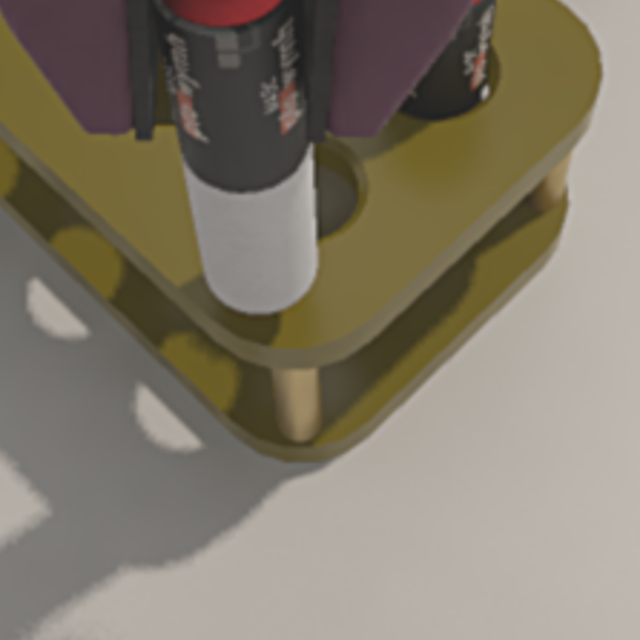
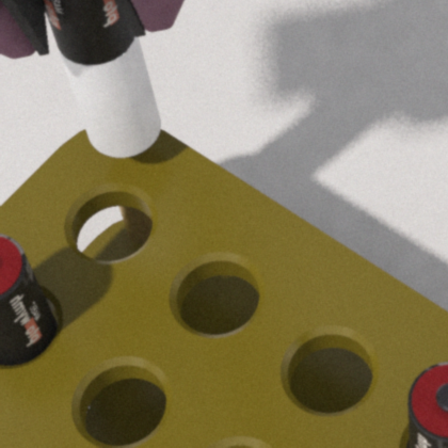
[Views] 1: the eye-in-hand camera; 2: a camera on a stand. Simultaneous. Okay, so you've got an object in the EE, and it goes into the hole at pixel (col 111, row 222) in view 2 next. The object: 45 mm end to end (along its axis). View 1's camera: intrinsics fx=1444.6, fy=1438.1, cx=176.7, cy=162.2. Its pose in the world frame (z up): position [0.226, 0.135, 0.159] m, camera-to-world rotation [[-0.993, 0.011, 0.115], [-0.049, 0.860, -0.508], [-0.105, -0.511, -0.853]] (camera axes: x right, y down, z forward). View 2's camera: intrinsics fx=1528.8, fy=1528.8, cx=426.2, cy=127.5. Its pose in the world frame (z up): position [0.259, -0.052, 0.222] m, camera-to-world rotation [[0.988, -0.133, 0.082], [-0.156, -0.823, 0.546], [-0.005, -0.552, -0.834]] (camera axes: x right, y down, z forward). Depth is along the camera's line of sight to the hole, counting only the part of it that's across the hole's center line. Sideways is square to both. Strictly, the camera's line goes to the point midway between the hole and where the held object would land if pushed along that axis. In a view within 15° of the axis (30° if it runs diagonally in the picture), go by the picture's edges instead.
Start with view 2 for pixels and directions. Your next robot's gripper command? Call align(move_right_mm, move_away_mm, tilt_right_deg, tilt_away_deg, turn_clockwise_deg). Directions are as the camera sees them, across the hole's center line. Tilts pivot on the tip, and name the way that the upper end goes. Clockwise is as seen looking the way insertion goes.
align(-6.0, -10.7, 0, 0, 0)
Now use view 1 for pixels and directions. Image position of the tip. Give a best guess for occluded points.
x=260, y=263
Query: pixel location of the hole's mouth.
x=301, y=187
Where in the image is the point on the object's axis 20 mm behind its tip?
x=246, y=153
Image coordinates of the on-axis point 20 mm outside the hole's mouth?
x=294, y=75
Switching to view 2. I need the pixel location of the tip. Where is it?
x=124, y=128
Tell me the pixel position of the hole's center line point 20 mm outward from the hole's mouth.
x=84, y=146
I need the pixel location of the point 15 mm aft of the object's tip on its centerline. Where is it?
x=106, y=67
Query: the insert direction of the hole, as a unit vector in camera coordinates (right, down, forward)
[0.01, 0.55, 0.83]
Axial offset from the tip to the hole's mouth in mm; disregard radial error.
6.1 mm
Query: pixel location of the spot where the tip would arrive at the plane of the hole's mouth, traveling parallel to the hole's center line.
x=132, y=151
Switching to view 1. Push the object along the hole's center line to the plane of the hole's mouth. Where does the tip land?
x=263, y=292
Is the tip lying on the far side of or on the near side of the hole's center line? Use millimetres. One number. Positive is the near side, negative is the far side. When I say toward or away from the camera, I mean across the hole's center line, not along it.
+11.3
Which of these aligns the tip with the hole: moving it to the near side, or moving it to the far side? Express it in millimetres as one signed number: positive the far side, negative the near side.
+11.3
